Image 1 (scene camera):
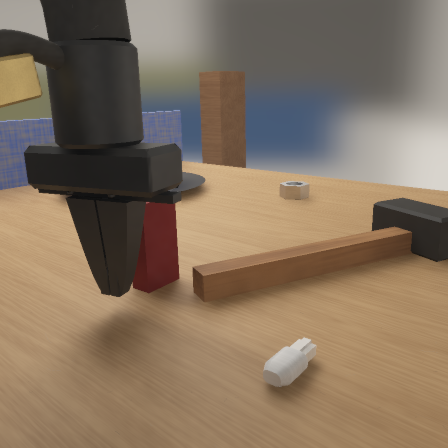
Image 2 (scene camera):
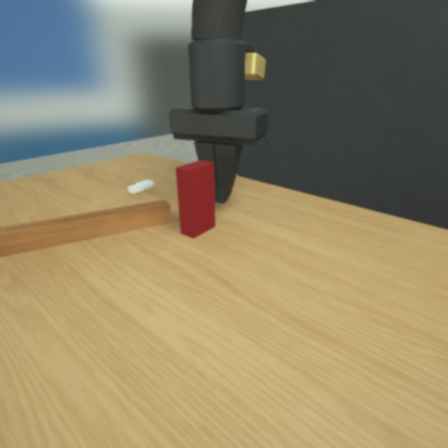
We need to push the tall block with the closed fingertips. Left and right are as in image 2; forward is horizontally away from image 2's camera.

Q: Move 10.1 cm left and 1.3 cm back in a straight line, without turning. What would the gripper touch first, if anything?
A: The mallet
